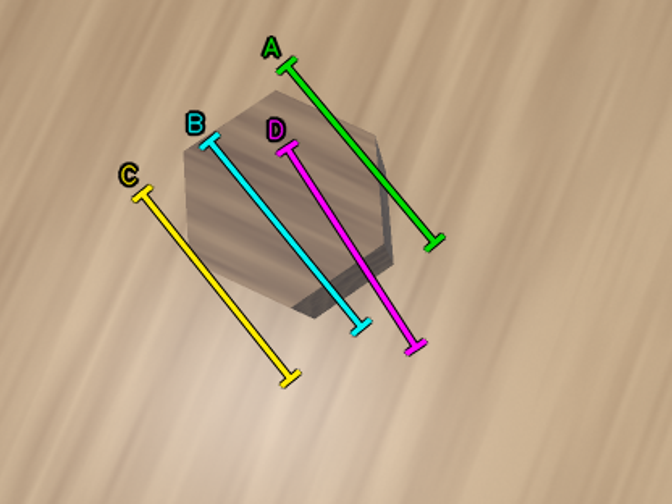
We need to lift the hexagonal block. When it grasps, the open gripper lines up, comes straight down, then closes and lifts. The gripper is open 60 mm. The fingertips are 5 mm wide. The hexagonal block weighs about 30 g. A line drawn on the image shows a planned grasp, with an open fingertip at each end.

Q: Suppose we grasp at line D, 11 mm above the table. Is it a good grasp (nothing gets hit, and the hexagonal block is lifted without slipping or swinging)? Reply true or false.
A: false
